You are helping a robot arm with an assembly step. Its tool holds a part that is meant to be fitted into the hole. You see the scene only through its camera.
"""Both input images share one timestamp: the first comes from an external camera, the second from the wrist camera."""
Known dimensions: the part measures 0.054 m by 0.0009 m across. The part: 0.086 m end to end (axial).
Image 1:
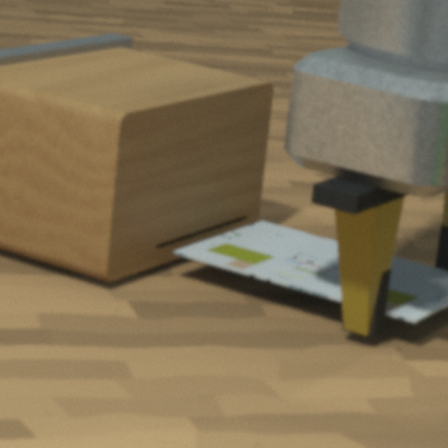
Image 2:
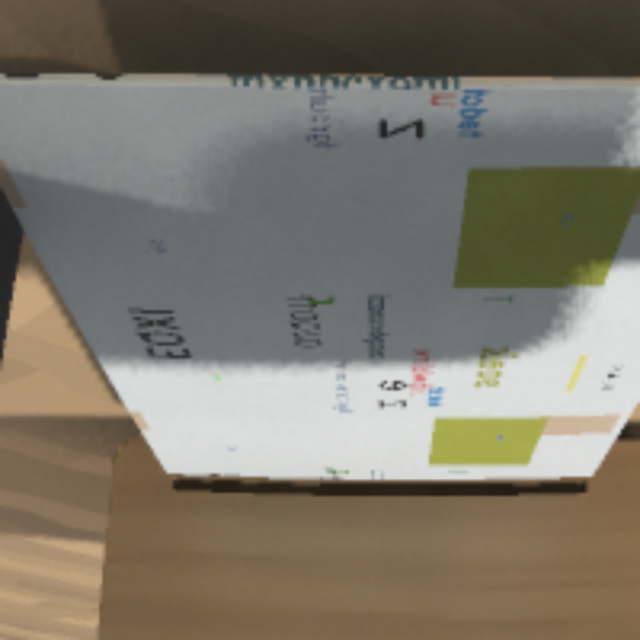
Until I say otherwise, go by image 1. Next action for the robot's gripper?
It's lined up and straight, so push it straight in.
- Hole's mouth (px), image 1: (203, 231)
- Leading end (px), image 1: (219, 236)
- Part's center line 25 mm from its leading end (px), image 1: (284, 254)
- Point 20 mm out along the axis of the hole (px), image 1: (254, 246)
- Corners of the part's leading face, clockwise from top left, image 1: (175, 250), (259, 221), (259, 223), (175, 252)
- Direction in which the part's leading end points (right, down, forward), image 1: [-0.87, -0.24, 0.43]
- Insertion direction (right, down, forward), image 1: [-0.87, -0.24, 0.43]
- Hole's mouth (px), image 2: (380, 489)
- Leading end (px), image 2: (379, 476)
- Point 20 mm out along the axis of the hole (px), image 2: (380, 445)
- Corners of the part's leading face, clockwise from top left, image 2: (178, 467), (580, 470), (581, 477), (178, 474)
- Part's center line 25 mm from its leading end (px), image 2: (379, 414)
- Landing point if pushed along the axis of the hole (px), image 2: (379, 488)
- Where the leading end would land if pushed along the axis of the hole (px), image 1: (203, 232)
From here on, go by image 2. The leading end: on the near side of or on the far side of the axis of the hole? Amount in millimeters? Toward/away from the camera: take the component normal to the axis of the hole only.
0 mm
